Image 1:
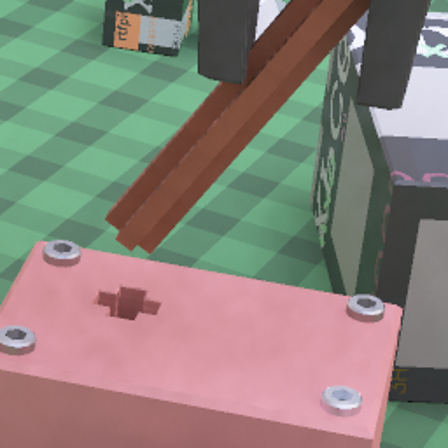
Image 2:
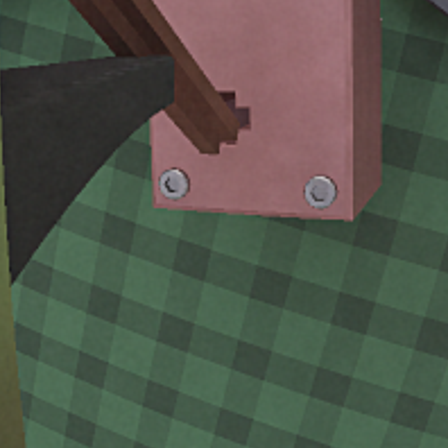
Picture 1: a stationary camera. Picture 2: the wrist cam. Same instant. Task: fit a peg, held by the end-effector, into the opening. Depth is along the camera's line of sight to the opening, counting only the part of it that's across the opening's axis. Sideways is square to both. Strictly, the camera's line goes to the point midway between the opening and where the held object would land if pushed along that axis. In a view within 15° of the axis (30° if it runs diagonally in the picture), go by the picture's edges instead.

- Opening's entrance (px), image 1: (127, 302)
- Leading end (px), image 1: (129, 232)
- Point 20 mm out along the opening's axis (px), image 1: (138, 184)
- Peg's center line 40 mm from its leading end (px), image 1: (295, 42)
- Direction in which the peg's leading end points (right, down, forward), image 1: [-0.59, 0.63, 0.51]
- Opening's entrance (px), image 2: (224, 118)
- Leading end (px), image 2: (214, 130)
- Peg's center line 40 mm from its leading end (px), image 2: (120, 11)
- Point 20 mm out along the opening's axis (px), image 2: (181, 135)
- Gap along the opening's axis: 13.6 mm
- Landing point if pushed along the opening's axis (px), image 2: (240, 119)
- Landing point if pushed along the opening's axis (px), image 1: (122, 312)

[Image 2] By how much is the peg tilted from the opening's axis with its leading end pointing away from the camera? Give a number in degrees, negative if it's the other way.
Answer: 14

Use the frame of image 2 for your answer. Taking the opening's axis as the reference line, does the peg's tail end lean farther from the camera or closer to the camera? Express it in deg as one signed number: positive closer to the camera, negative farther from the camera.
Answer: 14

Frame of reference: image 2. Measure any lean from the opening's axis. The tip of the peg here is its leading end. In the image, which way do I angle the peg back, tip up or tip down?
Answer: Tip up

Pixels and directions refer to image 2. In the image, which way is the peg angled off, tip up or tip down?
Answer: Tip down

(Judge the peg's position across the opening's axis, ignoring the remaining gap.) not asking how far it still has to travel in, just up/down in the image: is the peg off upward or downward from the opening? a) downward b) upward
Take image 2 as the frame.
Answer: a

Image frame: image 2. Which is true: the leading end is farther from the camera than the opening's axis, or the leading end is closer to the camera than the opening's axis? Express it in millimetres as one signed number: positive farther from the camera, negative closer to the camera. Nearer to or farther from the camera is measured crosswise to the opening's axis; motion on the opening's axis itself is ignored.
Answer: -2.9

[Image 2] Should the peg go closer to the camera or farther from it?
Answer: Farther
